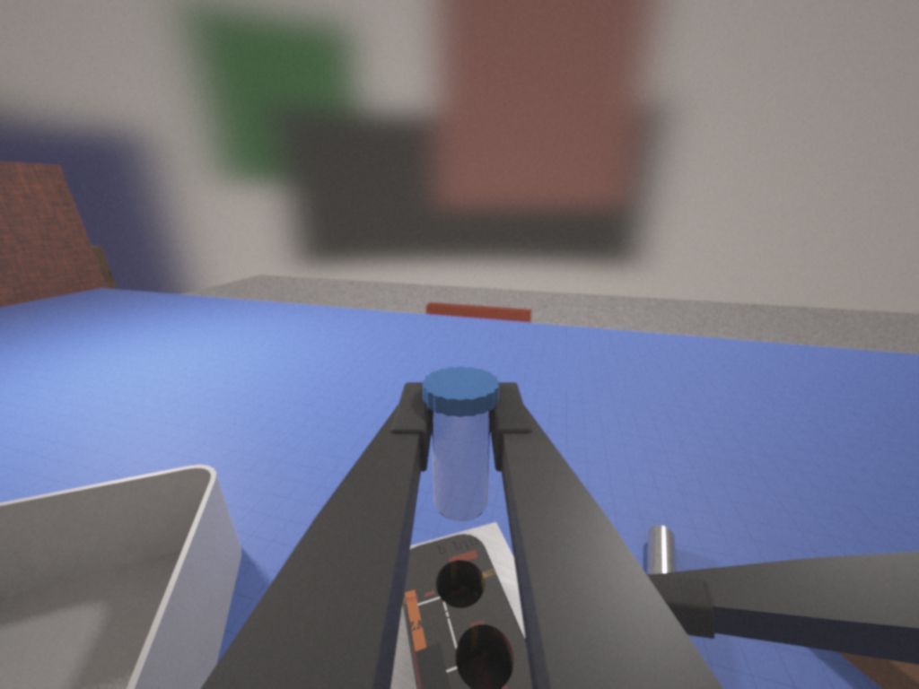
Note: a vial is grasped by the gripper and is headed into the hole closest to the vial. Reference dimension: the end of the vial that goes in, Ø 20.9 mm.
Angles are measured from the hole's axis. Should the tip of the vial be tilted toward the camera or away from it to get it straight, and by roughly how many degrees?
Away from the camera, 2°
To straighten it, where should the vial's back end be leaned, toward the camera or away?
It should be leaned toward the camera.
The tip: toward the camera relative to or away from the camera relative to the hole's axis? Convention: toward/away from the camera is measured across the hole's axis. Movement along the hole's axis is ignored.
toward
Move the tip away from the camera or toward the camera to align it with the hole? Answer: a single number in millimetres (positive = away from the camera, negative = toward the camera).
9.5
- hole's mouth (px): (460, 582)
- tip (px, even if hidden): (461, 501)
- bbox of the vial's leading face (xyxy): [437, 485, 485, 520]
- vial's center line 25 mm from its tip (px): (461, 447)
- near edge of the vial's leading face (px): (461, 520)
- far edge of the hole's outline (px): (460, 559)
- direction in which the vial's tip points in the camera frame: [0.00, 0.94, 0.35]
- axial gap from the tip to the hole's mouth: 60.7 mm
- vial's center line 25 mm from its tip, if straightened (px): (461, 449)
